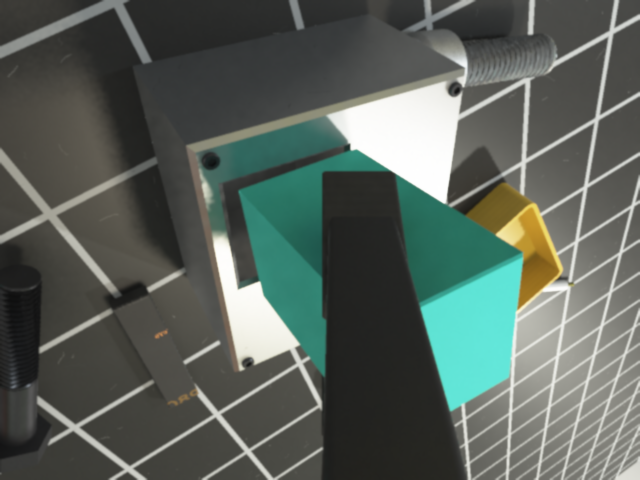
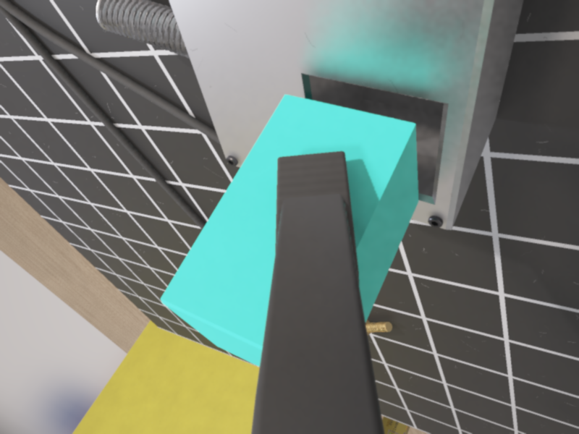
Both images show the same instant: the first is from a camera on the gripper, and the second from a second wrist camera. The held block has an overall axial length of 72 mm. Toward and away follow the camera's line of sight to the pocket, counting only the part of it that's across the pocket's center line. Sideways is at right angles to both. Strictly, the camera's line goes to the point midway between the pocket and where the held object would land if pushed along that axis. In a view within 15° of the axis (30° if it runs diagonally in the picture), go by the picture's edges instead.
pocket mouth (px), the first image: x=292, y=219
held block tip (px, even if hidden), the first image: x=307, y=222
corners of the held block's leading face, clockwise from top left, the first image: x=240, y=190, x=353, y=150, x=362, y=249, x=263, y=292
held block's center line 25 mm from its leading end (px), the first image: x=346, y=259
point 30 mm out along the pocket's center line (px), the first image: x=336, y=274
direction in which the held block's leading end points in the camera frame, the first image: [-0.48, -0.45, 0.75]
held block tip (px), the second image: x=356, y=149
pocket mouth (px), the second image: x=371, y=142
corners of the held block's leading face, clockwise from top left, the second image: x=288, y=94, x=414, y=123, x=417, y=198, x=313, y=168
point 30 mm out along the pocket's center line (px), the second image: x=333, y=211
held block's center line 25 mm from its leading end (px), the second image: x=323, y=212
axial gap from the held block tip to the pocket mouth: 4.3 mm
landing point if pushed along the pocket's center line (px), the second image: x=361, y=140
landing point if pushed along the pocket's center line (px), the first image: x=301, y=215

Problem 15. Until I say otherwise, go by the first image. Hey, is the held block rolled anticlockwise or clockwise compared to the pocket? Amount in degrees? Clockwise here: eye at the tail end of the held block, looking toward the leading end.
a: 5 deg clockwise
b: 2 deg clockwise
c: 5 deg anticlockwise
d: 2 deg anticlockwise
d

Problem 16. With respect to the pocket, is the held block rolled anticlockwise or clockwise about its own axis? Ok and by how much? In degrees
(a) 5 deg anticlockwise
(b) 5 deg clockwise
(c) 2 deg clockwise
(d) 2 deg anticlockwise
d

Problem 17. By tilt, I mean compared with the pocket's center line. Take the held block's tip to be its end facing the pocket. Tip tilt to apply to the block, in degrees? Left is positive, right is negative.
-5°

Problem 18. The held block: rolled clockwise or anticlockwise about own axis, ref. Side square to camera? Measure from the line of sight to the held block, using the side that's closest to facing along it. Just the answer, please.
clockwise

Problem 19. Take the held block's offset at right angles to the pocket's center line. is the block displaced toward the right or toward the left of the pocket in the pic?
toward the right

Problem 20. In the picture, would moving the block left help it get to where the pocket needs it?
Yes

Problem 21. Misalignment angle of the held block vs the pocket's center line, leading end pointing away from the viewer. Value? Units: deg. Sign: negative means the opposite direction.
7

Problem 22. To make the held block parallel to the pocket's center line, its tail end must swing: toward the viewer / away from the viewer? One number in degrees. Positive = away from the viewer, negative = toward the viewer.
7

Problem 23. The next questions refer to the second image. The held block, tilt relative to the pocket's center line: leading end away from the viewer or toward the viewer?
toward
